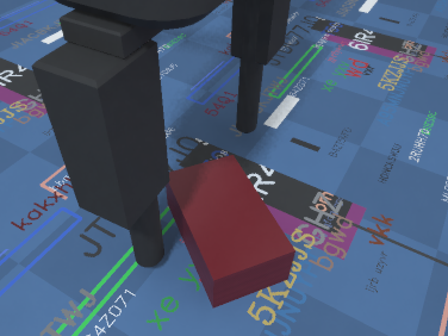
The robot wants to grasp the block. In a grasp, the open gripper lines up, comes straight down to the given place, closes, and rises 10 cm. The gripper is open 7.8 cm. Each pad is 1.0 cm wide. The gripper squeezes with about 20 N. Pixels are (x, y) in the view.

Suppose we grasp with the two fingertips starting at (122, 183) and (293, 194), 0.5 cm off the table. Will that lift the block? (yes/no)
no
